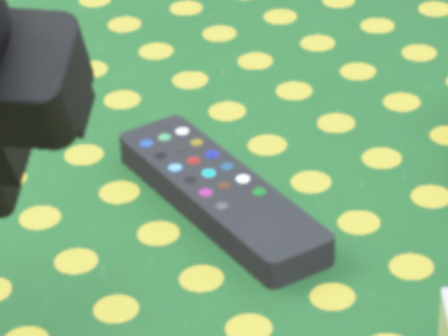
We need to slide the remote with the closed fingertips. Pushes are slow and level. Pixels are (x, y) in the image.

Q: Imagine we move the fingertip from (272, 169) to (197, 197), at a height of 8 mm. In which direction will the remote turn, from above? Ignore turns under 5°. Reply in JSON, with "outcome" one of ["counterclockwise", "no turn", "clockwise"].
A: {"outcome": "counterclockwise"}
